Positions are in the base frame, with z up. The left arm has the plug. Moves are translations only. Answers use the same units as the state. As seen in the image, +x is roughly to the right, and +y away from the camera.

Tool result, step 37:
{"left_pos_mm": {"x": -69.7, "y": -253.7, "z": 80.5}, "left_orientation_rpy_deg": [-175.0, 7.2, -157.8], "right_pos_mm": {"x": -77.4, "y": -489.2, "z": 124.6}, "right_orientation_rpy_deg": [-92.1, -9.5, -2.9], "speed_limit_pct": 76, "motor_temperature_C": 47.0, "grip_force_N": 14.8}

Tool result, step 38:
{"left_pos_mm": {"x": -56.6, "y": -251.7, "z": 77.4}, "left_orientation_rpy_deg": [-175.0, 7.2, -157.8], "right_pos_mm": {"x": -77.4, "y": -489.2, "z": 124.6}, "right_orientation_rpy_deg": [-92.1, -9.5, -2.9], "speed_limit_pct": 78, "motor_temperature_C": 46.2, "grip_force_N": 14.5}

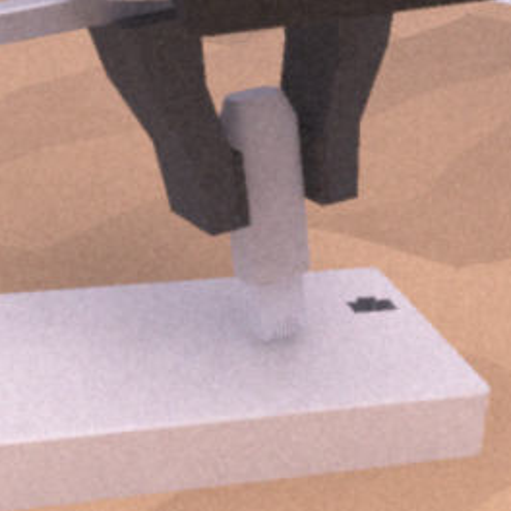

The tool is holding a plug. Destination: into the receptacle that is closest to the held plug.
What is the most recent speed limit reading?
78%

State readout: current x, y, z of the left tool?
{"x": -56.6, "y": -251.7, "z": 77.4}

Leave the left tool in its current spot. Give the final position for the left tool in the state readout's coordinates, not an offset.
{"x": -56.6, "y": -251.7, "z": 77.4}

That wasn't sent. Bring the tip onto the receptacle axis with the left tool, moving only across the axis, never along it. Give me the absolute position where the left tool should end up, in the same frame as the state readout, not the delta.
{"x": -31.1, "y": -231.7, "z": 77.4}
